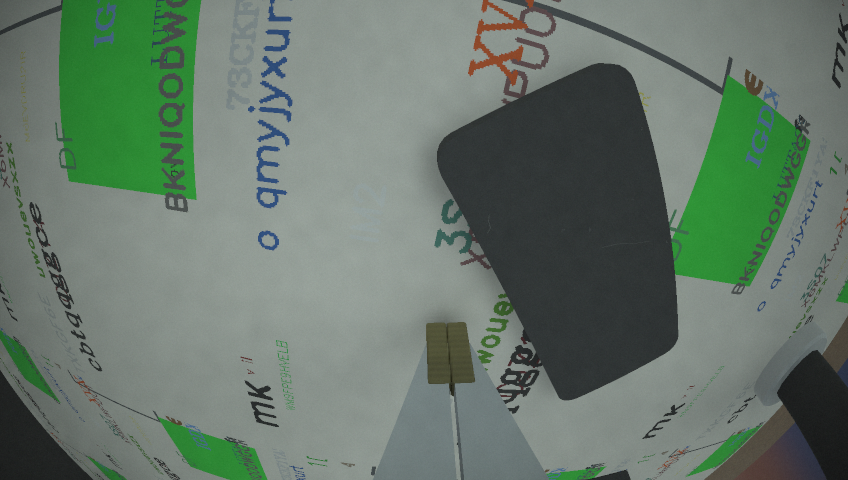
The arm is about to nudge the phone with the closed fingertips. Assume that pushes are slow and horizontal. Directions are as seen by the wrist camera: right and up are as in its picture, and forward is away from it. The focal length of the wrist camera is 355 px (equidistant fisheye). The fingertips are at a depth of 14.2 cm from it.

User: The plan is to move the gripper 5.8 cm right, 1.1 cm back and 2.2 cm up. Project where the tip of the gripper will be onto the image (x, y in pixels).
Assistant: [591, 276]

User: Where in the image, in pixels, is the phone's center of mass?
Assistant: [594, 272]

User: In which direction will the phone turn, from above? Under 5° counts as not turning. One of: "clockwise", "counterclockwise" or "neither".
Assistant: neither
